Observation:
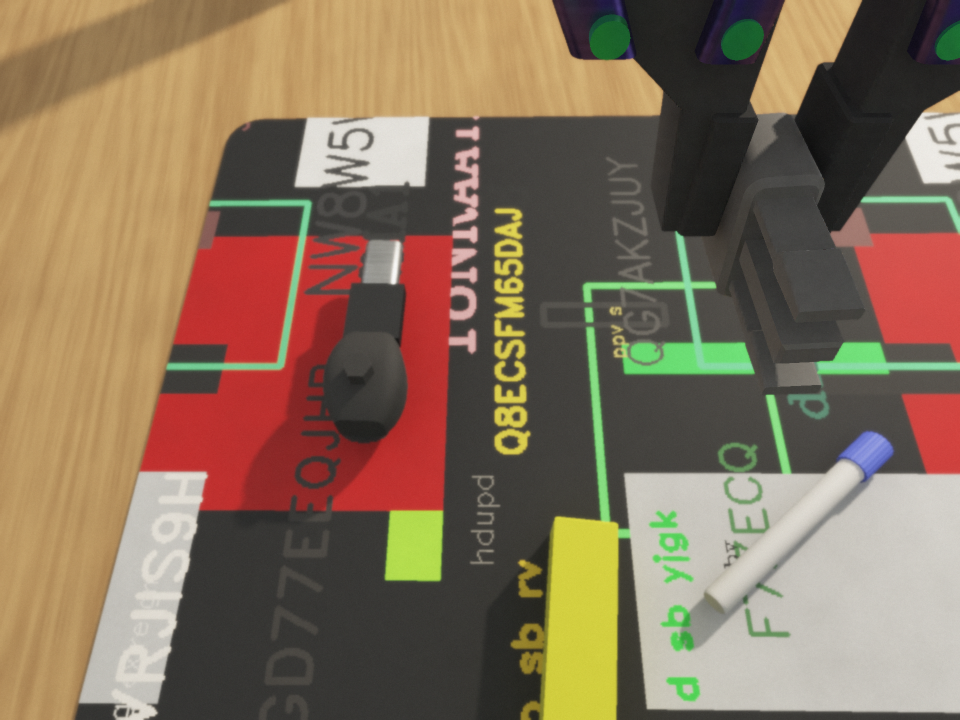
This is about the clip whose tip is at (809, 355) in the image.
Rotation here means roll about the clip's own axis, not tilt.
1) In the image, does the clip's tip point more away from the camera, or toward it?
Toward
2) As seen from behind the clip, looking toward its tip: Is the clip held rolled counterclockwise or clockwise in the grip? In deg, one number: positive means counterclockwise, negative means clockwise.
-5
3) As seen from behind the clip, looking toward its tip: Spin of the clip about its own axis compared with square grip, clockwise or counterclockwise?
Clockwise
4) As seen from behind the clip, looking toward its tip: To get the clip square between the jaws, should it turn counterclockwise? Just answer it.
Yes
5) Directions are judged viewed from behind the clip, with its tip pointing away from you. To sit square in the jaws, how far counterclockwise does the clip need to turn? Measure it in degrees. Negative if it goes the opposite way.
5
